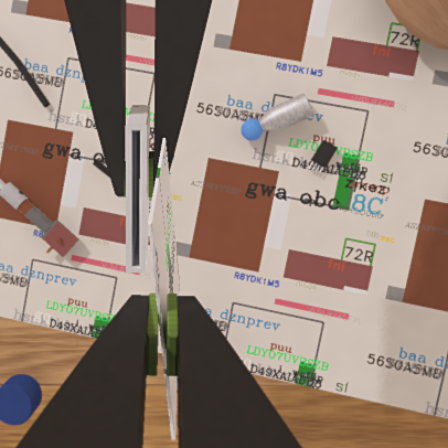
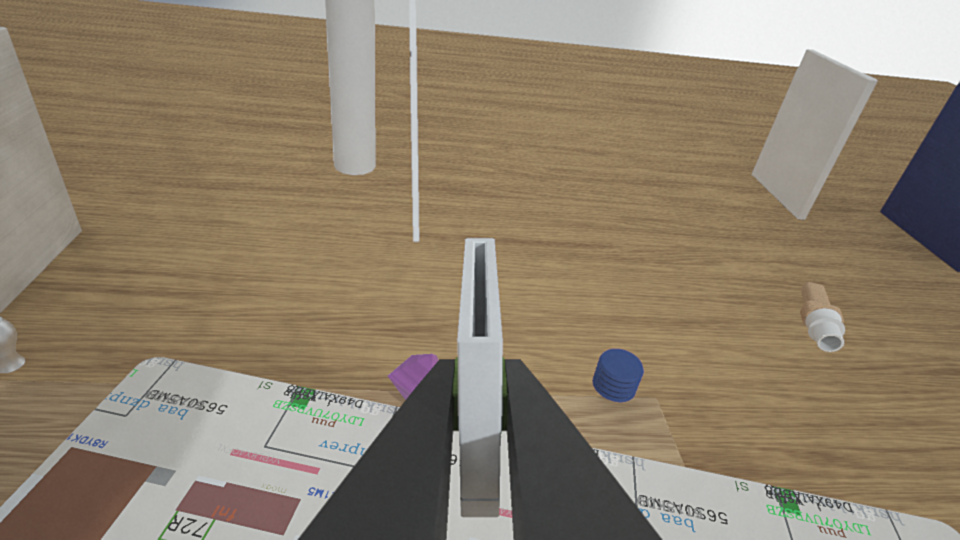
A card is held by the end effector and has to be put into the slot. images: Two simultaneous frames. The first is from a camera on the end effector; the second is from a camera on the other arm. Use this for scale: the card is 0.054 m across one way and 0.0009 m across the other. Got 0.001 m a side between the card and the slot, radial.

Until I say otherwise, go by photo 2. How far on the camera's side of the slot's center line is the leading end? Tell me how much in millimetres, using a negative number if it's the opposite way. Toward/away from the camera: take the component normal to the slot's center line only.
2.2

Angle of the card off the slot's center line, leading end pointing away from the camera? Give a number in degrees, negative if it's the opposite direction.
1.5

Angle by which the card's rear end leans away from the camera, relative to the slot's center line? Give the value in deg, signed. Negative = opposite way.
-1.5

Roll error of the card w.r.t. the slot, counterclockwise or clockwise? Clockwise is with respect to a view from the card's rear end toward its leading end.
Counterclockwise

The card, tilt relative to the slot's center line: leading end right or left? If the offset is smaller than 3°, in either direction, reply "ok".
ok

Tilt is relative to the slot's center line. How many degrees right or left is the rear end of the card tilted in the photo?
1.6° right.

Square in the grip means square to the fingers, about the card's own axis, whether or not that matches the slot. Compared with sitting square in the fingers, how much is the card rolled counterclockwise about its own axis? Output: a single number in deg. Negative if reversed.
6.4
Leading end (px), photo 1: (171, 211)
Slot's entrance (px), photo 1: (136, 201)
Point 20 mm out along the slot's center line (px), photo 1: (133, 219)
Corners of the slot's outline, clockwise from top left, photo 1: (132, 130), (139, 131), (139, 266), (132, 266)
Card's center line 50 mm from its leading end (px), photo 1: (167, 269)
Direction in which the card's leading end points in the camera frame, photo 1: [0.05, -0.28, 0.96]
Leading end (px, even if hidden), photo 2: (415, 200)
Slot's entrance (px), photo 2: (479, 278)
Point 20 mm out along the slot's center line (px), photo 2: (479, 193)
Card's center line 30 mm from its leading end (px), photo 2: (413, 48)
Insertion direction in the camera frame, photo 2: [0.00, 0.93, 0.36]
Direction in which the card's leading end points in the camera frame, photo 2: [-0.03, 0.93, 0.38]
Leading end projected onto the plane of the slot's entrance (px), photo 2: (419, 283)
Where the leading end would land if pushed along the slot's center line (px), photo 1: (171, 194)

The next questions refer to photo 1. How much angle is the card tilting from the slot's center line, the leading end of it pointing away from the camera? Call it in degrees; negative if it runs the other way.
1.3

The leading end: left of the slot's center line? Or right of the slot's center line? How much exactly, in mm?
Right, 13.5 mm

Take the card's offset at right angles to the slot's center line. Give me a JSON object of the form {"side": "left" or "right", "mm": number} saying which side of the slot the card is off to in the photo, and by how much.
{"side": "right", "mm": 13.5}
